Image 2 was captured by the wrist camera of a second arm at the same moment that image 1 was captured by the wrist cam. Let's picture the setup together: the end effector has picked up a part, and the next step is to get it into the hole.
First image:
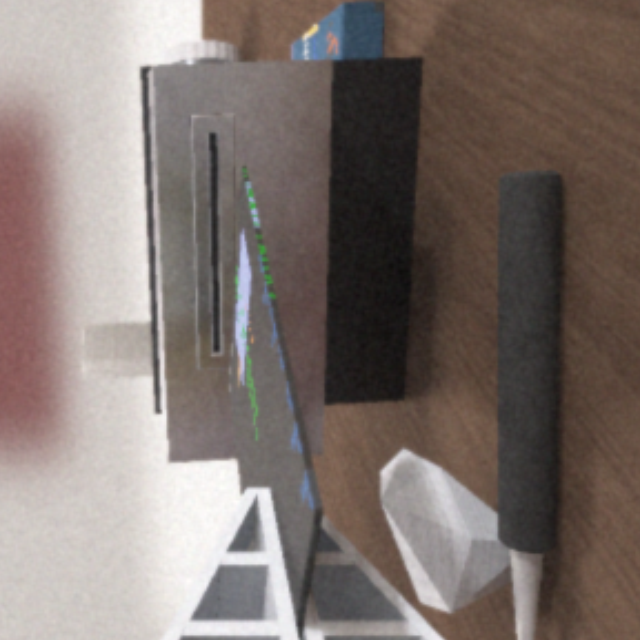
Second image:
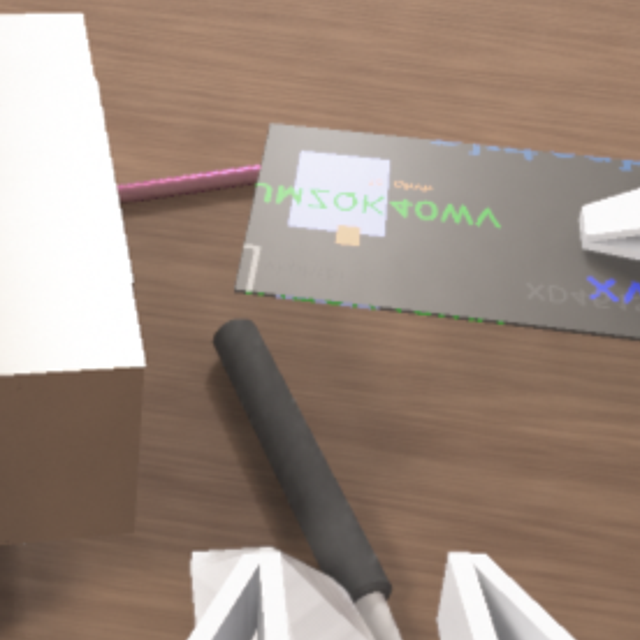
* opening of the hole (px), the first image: x=215, y=247
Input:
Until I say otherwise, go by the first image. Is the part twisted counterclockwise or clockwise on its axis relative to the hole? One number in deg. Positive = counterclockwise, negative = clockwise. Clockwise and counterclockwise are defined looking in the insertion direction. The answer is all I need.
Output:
-1.5
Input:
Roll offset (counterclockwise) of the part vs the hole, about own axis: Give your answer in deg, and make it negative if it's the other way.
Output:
-1.5
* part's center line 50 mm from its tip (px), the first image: x=261, y=451
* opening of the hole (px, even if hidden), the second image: x=113, y=191
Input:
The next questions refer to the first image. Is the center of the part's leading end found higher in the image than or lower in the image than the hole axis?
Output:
lower
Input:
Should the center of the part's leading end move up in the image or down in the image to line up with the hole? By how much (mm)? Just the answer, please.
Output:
up, 3.2 mm
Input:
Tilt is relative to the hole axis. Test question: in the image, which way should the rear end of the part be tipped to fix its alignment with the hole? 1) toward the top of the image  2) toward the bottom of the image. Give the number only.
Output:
1
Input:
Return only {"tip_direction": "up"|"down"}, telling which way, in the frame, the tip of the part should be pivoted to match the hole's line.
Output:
{"tip_direction": "down"}
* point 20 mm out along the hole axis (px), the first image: x=225, y=263
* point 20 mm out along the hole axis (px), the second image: x=215, y=186
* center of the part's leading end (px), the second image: x=253, y=200
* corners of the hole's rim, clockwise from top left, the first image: x=209, y=135, x=217, y=135, x=220, y=351, x=213, y=352
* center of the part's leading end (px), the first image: x=236, y=284
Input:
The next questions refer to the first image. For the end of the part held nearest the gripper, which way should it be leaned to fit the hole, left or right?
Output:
right
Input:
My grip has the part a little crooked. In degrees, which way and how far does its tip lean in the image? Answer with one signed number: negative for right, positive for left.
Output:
-2.9°
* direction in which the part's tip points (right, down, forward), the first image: [0.00, -0.56, 0.83]
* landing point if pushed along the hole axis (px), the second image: x=114, y=207
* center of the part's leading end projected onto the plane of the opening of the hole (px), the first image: x=220, y=260
